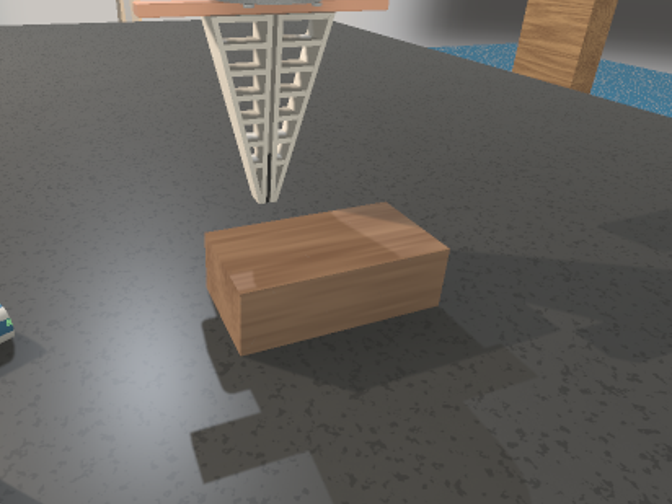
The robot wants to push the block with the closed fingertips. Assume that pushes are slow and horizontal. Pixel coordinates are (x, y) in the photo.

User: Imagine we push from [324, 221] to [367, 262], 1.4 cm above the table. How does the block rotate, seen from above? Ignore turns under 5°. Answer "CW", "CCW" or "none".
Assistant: CW
